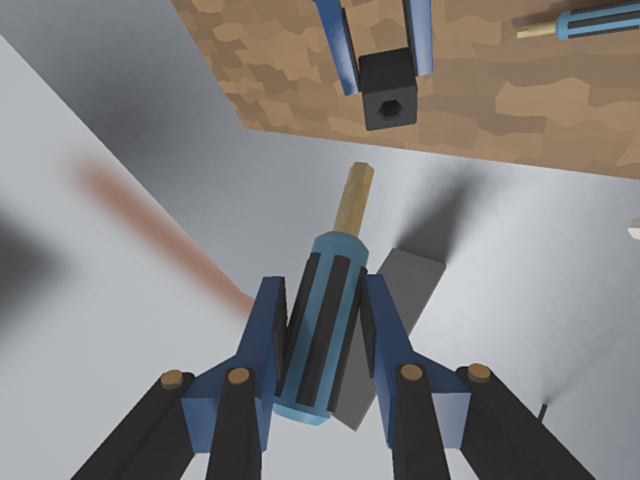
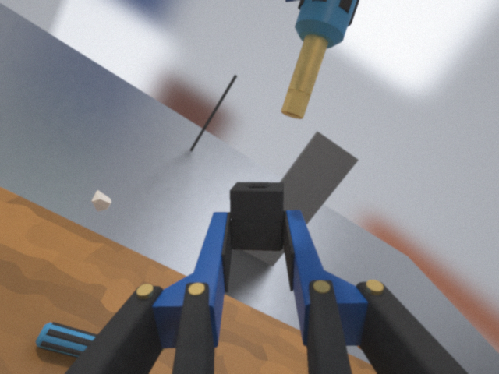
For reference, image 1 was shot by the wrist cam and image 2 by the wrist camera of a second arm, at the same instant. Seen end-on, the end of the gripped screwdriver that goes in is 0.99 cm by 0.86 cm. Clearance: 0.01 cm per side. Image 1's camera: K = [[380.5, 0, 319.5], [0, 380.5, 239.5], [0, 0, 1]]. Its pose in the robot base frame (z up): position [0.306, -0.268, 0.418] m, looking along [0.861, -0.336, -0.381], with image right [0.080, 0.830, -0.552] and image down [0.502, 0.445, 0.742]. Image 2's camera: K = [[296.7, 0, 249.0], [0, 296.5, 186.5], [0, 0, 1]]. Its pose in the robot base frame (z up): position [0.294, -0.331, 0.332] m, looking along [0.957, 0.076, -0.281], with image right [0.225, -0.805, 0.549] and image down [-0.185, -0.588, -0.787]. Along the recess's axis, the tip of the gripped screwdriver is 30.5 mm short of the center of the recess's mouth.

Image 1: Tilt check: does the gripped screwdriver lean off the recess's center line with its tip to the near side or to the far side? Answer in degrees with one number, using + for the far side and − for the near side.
-5
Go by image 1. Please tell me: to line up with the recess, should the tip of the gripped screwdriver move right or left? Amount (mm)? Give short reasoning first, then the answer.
Tip at (362, 167), recess at (390, 110)
Gap along the axis ≈ 30.5 mm
Pushed straight in, it lands at (357, 114)
Its miss has a component of 33.2 px left
Scale that way ≈ 2.33 px/mm
Offset = 33.2 / 2.33 = 14.2 mm
Final answer: 14.2 mm right
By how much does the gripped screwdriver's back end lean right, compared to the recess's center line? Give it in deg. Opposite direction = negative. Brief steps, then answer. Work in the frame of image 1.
Tip at (362, 167)
50 mm back along its center line: (331, 285)
If it were straight, that would be at (373, 283)
The difference has a component of 44.1 px left
At about 2.91 px/mm, that's 44.1 / 2.91 = 15.2 mm
Its back end leans asin(15.2 / 50) = 18° that way, so its tip points right
Final answer: -18
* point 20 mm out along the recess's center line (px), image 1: (395, 144)
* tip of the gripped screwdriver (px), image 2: (291, 116)
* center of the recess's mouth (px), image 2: (258, 185)
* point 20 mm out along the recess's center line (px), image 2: (258, 141)
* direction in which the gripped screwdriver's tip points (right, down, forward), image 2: [-0.30, 0.95, 0.12]
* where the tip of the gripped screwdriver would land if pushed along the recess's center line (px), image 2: (290, 186)
